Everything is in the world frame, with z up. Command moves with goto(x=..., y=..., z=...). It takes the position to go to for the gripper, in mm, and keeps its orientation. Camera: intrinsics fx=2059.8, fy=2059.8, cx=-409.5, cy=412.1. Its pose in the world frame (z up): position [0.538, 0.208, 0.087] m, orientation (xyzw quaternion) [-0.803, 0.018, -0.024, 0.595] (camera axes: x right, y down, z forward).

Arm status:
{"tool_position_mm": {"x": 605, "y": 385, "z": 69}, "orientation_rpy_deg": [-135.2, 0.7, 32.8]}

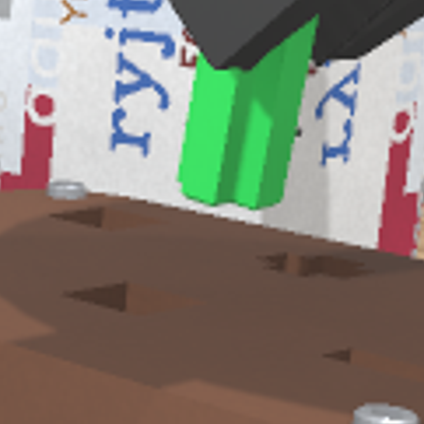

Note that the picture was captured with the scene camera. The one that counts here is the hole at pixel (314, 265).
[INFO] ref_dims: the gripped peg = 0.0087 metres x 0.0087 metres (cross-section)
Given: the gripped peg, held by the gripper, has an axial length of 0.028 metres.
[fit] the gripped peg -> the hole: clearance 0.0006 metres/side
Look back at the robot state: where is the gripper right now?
{"x": 605, "y": 385, "z": 69}
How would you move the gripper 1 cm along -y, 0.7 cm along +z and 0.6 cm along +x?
goto(x=611, y=375, z=76)
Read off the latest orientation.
[-135.2, 0.7, 32.8]
